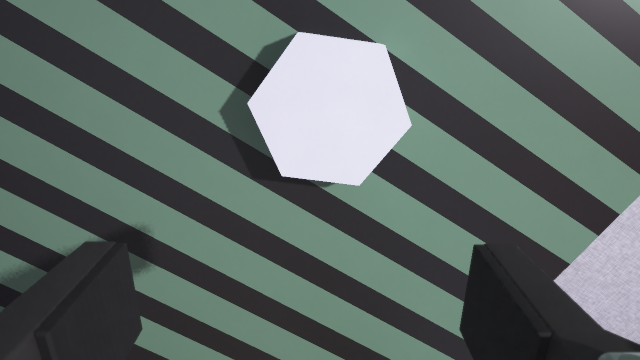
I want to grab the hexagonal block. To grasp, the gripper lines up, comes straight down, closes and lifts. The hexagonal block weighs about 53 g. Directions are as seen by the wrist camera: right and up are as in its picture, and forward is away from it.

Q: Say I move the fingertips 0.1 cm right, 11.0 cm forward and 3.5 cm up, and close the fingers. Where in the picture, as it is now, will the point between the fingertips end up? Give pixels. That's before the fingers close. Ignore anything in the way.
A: [313, 158]

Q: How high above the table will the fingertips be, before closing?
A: 0.7 cm

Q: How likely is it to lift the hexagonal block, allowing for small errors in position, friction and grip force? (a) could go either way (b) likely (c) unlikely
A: a
